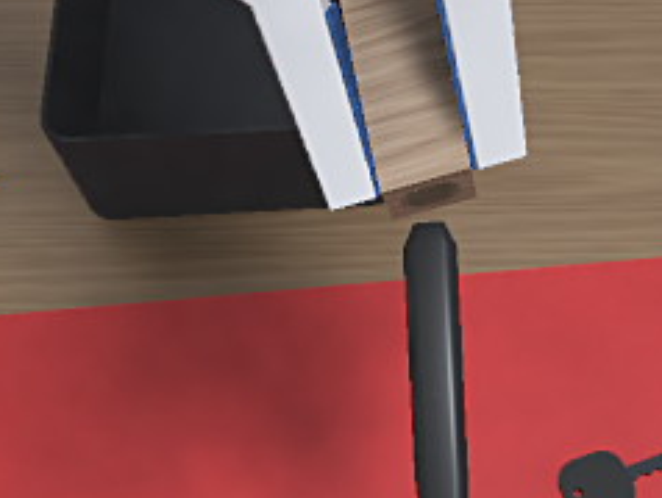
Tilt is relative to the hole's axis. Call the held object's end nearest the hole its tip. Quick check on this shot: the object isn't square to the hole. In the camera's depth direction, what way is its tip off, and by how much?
Toward the camera, 4°
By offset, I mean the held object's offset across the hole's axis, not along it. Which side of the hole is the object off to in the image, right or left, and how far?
Left, 1.4 mm
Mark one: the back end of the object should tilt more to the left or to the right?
right
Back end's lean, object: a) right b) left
b
